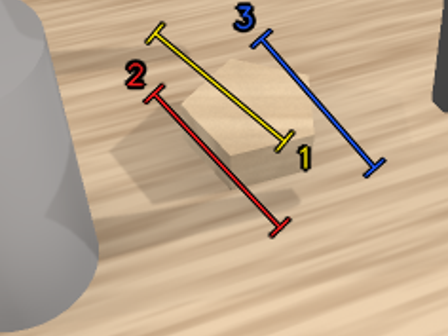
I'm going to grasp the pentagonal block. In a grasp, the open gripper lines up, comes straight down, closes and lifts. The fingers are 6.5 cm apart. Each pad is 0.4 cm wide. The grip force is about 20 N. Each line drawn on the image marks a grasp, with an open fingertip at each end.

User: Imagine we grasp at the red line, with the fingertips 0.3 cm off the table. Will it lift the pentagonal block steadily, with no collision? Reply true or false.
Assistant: true
